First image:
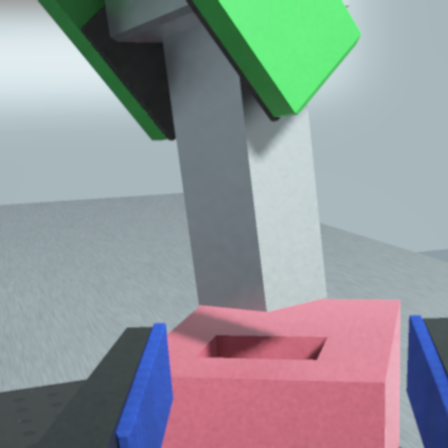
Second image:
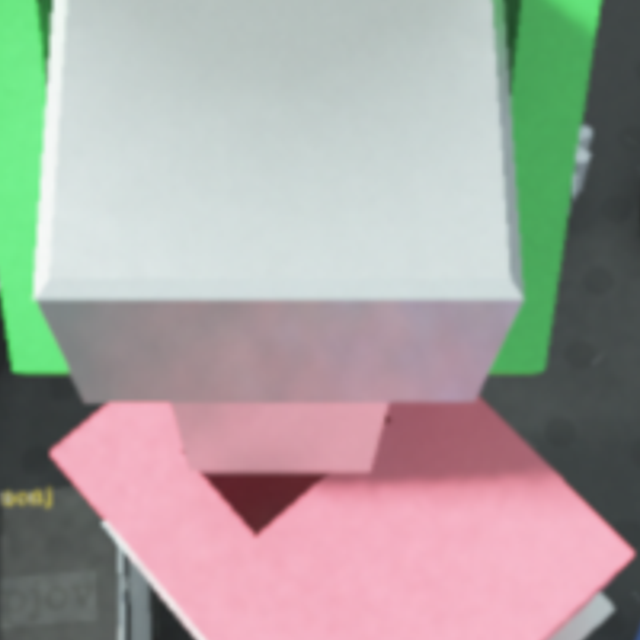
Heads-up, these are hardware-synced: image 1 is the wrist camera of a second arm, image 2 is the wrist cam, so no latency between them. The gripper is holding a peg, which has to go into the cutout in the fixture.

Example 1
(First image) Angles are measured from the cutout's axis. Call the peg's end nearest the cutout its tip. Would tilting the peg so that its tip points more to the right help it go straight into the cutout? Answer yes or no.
no

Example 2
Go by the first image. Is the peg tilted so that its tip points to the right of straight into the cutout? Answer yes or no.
yes

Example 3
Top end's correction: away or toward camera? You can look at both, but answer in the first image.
toward

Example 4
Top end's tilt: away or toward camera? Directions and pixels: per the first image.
away

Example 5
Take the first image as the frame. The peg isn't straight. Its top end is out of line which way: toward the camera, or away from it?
away
